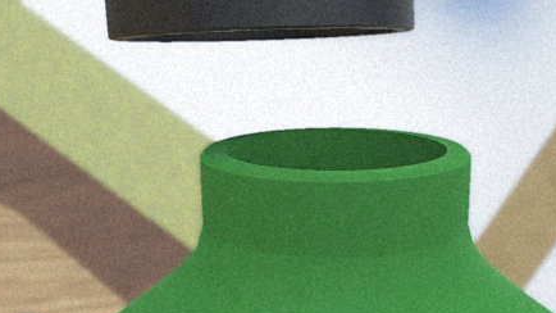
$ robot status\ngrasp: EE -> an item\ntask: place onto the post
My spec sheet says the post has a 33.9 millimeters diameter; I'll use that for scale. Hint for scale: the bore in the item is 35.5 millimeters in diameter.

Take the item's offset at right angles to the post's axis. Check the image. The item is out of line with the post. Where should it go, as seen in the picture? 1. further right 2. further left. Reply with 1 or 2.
1
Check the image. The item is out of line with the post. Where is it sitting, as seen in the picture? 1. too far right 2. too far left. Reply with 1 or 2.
2
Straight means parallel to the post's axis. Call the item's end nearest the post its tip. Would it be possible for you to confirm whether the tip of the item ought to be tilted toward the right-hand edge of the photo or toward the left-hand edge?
It ought to be tilted toward the left-hand edge.
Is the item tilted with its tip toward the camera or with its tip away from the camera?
It's tilted 7° with its tip toward the camera.
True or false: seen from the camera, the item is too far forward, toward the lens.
False
